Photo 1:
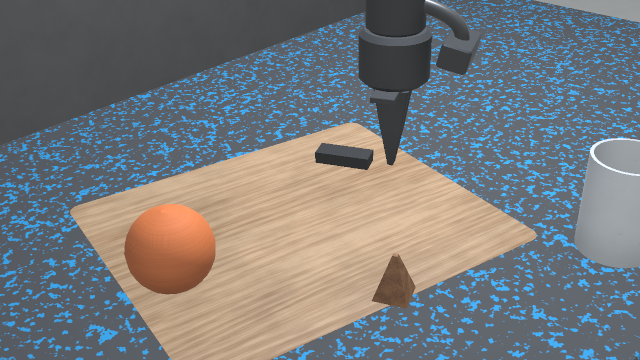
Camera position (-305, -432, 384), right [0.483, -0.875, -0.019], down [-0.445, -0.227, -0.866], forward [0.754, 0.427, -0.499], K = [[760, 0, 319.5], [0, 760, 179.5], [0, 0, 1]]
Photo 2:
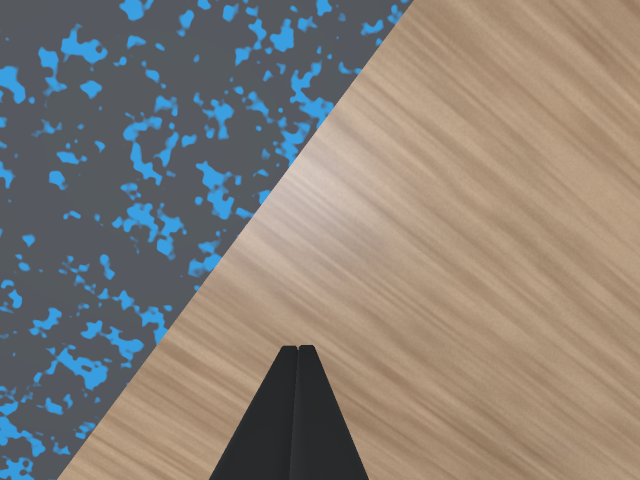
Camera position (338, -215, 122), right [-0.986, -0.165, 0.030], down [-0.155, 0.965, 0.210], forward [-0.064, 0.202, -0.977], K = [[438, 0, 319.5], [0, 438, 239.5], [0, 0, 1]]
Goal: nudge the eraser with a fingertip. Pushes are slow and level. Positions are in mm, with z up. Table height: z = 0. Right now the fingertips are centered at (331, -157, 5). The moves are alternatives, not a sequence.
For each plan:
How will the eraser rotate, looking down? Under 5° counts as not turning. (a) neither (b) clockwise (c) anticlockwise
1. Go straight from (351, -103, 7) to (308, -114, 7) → b
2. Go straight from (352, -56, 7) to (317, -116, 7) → c
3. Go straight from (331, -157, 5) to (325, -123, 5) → a
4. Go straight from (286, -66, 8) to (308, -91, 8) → b
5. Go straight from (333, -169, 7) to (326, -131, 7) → a
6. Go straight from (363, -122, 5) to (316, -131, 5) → b
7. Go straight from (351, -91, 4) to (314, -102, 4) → c
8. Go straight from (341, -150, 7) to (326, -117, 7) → a
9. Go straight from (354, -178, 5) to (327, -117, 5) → a
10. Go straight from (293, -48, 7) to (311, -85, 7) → a
